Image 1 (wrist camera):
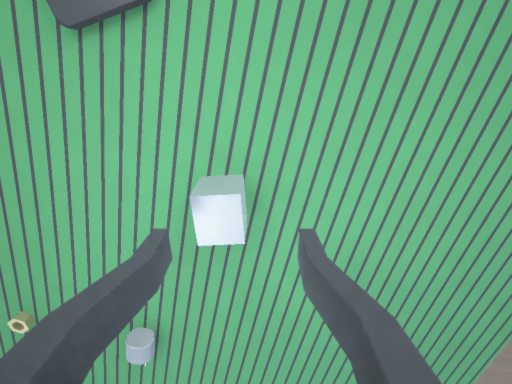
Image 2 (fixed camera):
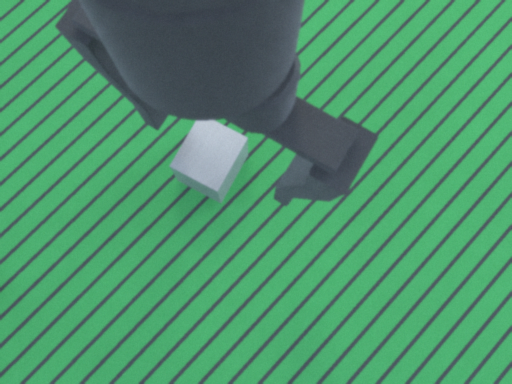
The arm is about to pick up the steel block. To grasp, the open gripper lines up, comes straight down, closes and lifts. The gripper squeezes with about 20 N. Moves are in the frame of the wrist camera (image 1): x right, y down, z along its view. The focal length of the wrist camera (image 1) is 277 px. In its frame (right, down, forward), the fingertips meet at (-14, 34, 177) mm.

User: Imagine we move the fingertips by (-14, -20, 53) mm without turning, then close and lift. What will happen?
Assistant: It's held firmly, and lifts cleanly.
